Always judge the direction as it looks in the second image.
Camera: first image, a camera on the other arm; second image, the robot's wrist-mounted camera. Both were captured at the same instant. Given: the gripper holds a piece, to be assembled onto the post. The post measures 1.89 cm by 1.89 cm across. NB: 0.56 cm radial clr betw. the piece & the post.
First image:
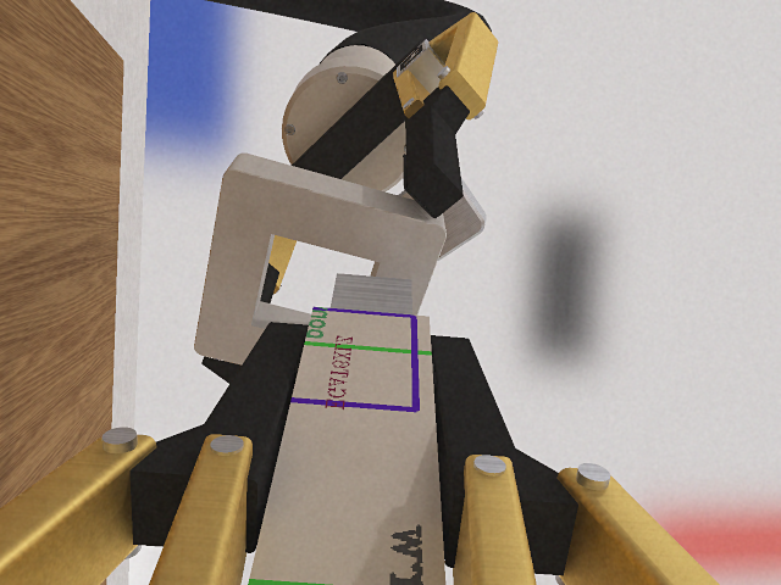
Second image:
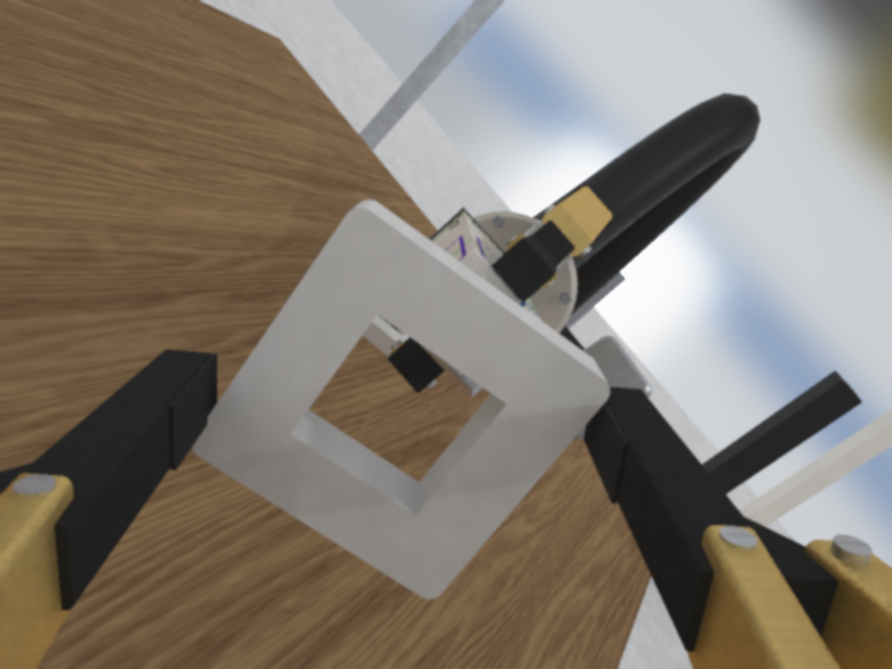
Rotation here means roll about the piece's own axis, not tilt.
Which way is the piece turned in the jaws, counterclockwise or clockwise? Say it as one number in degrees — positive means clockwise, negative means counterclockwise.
31
